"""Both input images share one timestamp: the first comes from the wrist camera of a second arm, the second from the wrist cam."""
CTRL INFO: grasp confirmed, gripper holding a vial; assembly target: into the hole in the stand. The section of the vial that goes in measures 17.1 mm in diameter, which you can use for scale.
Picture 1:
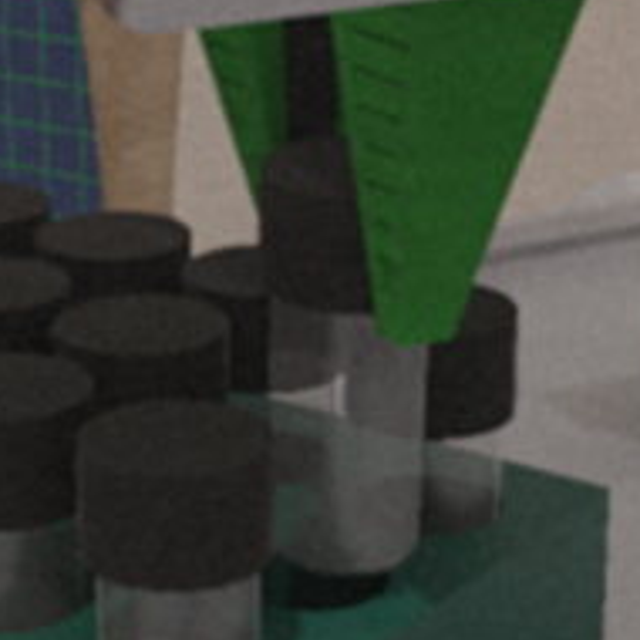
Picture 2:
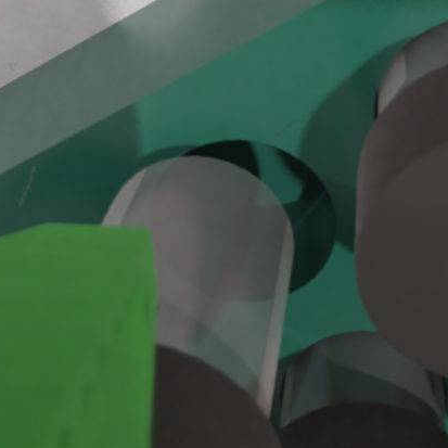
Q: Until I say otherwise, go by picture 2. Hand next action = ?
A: Tilt the vial's tail end 3° further from the camera, pivoting on its leading end. Move the vial 3.4 mm to the right. Then push it straight in.
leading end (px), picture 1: (340, 543)
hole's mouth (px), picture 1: (311, 576)
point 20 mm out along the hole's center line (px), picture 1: (311, 413)
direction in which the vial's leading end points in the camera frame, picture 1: [0.00, 0.93, 0.37]
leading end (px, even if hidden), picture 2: (202, 237)
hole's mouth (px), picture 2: (243, 224)
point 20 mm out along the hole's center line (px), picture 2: (215, 351)
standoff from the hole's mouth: 3.7 mm
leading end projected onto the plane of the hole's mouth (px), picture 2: (207, 217)
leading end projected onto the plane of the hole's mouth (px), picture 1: (340, 573)
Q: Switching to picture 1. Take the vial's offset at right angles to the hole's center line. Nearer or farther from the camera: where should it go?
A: nearer
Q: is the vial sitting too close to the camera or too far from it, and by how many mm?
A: too far from the camera, 0.8 mm
